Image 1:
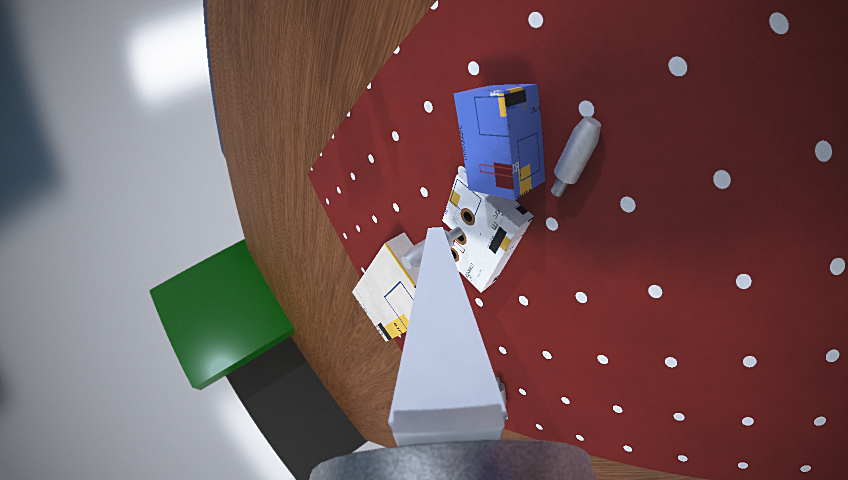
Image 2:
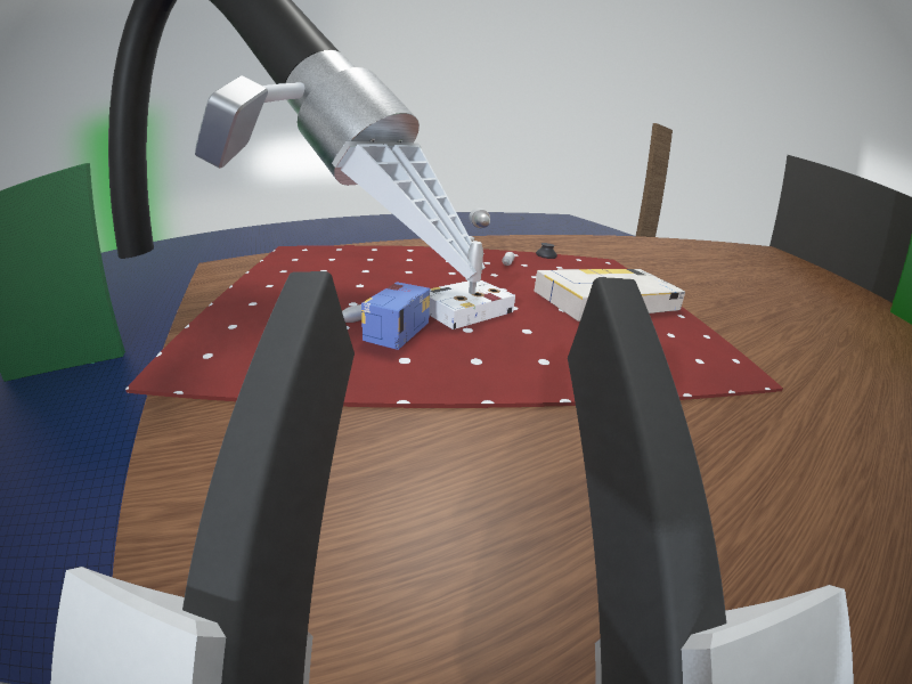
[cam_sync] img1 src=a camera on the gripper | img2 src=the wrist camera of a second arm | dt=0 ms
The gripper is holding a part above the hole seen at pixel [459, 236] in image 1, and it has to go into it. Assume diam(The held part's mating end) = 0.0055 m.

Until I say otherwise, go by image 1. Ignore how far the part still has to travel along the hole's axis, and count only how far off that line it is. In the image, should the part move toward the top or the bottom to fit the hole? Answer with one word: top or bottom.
bottom
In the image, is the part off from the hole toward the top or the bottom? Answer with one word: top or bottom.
top
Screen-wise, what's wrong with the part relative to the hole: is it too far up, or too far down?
It's too far up on the screen.
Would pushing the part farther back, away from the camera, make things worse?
No
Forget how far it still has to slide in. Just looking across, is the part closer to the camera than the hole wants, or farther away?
closer
